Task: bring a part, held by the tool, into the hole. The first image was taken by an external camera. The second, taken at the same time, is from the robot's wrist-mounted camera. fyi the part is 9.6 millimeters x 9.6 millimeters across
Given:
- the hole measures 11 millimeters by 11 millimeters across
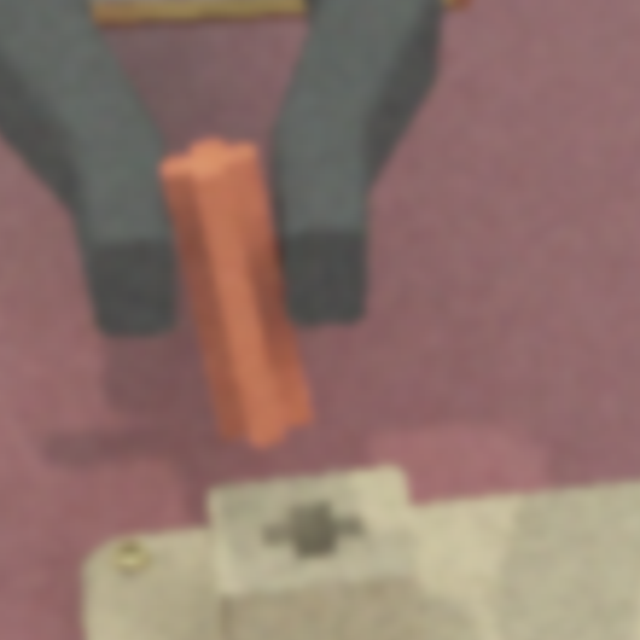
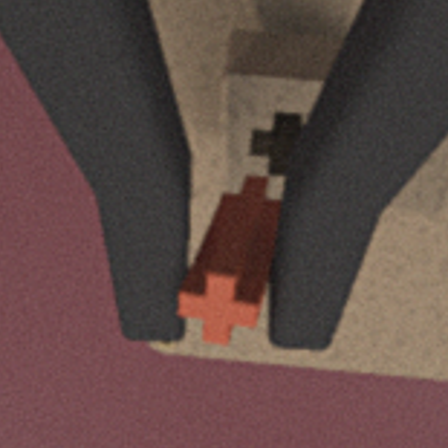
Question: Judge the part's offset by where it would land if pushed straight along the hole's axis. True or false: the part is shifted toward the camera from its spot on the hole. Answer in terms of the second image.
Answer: False
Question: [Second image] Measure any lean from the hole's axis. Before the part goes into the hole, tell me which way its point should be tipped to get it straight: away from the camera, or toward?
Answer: Toward
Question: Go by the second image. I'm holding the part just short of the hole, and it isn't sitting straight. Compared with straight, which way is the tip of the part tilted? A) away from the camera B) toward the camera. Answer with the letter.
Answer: A
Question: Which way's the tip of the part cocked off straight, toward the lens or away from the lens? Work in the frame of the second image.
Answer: Away
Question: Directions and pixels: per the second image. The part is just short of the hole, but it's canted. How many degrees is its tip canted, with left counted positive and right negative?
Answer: -6°
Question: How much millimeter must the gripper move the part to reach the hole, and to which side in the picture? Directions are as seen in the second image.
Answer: 4.0 mm to the right
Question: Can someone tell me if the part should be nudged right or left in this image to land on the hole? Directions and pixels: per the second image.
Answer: It should be nudged right.
